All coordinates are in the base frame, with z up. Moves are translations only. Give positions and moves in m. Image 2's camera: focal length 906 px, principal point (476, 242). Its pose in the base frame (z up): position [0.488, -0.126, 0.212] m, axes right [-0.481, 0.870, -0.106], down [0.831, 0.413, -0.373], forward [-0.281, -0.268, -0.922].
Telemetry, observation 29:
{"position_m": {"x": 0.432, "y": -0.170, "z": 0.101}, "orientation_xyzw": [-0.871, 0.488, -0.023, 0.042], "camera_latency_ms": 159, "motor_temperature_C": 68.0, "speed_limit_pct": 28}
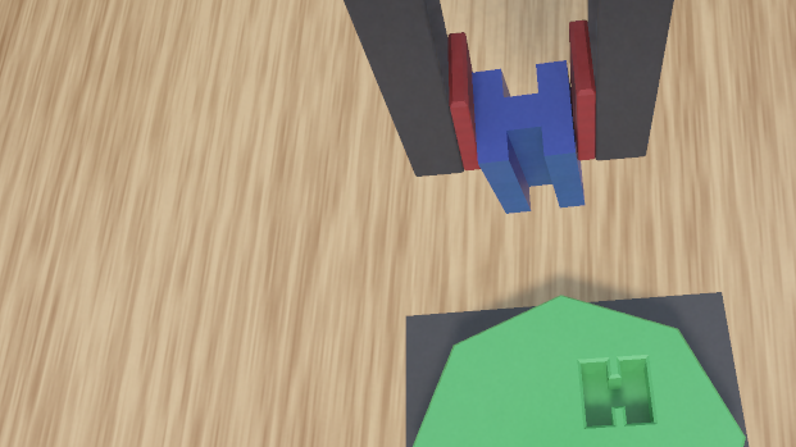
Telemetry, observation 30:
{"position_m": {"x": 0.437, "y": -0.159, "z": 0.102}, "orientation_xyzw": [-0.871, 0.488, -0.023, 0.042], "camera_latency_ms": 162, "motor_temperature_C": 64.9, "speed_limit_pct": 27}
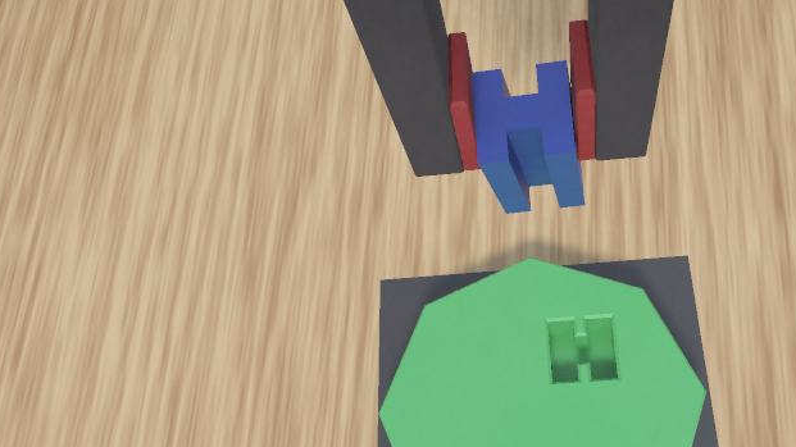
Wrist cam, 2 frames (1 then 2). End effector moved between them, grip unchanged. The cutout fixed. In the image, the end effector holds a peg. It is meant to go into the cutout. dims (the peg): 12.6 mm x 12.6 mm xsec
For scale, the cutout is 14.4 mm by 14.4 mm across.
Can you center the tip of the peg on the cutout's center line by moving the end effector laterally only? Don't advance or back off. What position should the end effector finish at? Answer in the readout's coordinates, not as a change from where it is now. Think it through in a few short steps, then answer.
Now at {"x": 0.437, "y": -0.159, "z": 0.102}
Move by {"x": 0.001, "y": 0.007, "z": 0.000}
x: 0.437 + 0.001 = 0.438
y: -0.159 + 0.007 = -0.152
z: 0.102 + 0.000 = 0.102
So: {"x": 0.438, "y": -0.152, "z": 0.102}
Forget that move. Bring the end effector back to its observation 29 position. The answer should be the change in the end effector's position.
{"x": -0.005, "y": -0.011, "z": -0.001}
